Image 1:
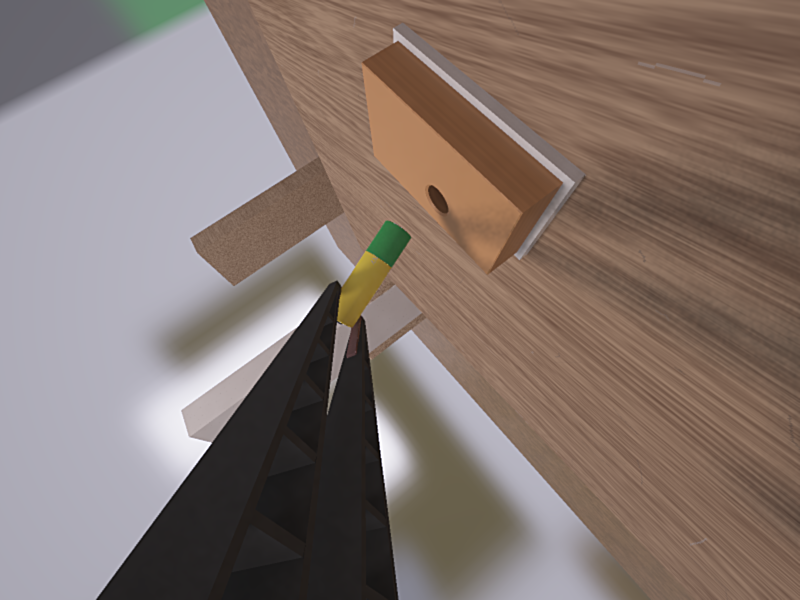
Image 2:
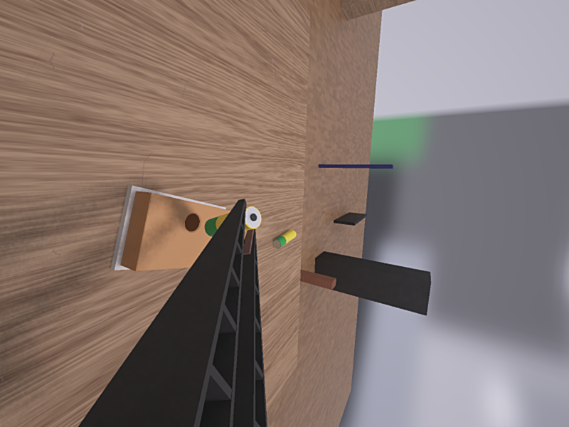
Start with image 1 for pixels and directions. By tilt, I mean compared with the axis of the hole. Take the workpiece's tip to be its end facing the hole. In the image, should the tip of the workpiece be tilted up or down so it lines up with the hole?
down
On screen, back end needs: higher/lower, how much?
Higher, 21°
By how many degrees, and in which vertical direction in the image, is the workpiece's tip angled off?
21° up
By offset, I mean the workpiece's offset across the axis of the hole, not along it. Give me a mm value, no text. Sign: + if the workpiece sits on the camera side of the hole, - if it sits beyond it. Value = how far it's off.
1.4
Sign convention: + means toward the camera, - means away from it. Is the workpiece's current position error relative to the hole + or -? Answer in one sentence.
The error is +.
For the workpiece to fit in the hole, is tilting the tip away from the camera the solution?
Yes
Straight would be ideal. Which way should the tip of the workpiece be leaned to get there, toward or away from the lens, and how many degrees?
Away from the lens, 5°
